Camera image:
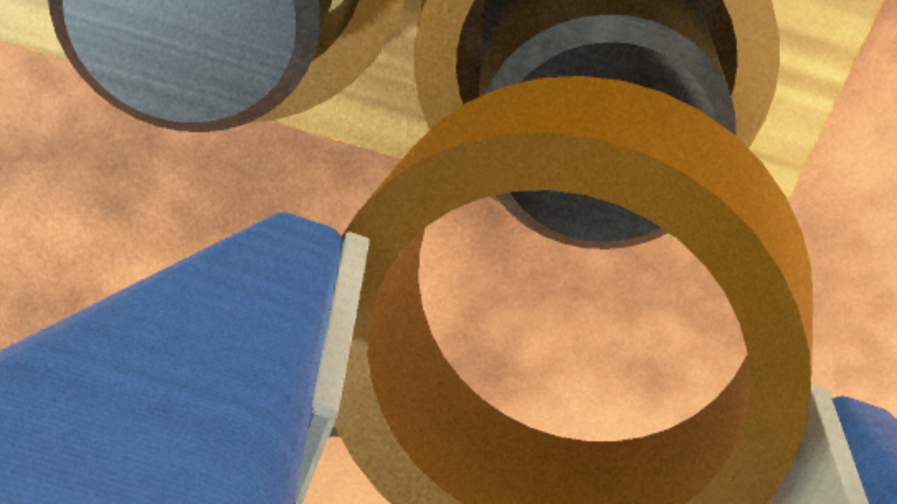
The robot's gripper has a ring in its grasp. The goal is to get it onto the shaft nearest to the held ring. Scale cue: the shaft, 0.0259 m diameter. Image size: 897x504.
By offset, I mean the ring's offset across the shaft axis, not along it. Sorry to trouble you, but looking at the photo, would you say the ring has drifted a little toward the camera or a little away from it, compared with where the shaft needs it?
away

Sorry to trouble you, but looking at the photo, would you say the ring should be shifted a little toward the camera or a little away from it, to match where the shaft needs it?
toward

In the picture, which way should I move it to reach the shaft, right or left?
right

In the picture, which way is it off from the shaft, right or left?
left

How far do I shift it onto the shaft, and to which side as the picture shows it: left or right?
4 mm to the right

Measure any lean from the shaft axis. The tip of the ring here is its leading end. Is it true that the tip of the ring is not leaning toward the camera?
Yes

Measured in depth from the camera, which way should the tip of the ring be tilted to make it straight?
Toward the camera

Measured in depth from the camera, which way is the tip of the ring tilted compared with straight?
Away from the camera

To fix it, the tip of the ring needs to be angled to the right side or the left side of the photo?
It needs to be angled to the left side.

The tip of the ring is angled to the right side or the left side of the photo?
It is angled to the right side.

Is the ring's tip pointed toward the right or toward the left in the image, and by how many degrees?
Toward the right, 11°
